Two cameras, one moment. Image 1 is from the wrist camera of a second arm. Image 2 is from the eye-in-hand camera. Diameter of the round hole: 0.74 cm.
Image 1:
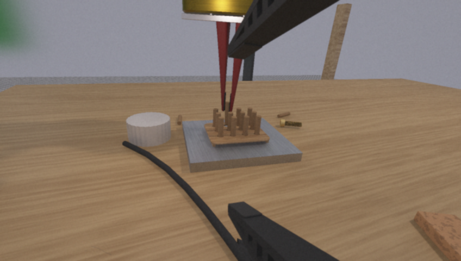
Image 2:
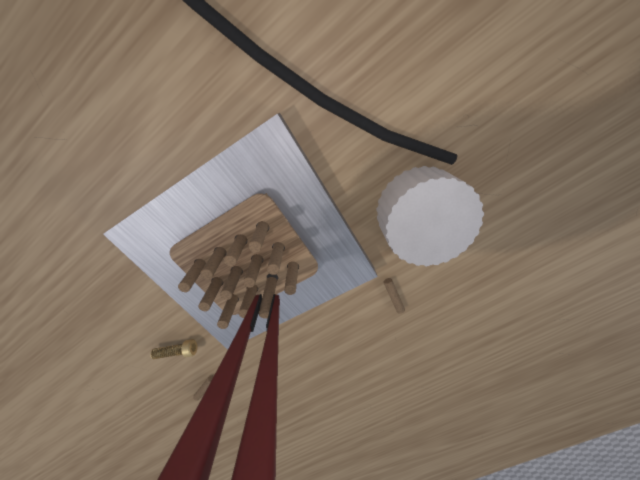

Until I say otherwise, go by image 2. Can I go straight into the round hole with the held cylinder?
Yes. It's lined up and straight, so guide it straight in.
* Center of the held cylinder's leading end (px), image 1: (226, 123)
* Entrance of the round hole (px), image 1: (226, 125)
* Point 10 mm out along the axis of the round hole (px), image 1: (227, 118)
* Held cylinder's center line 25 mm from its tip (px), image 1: (227, 105)
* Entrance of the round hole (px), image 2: (272, 277)
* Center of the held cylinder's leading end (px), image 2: (271, 280)
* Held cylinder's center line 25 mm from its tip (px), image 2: (265, 308)
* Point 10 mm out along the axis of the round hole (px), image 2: (270, 287)
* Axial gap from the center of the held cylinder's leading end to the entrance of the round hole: 2.6 mm
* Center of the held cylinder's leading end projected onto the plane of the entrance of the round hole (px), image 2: (272, 278)
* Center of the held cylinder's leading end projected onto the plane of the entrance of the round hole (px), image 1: (226, 125)
